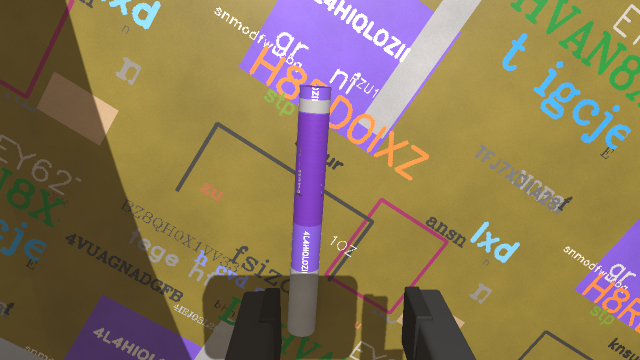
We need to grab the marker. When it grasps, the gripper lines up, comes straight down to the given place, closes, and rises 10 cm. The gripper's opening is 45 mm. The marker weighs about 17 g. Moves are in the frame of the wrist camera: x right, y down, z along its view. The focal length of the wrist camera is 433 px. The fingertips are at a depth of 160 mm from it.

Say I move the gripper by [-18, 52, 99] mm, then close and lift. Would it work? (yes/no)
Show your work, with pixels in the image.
Open fingertips: [266, 349] and [341, 349]
Their height above the table: 8 mm
Way in: clear.
Between the pads: nothing. They close 4 mm to the side of it.
Answer: no
